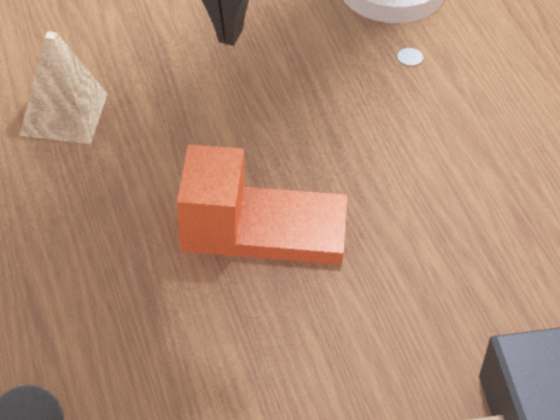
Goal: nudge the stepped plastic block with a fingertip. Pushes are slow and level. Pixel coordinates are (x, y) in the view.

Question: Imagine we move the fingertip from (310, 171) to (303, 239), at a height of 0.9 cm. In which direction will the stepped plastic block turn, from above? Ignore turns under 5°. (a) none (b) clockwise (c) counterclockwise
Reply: b
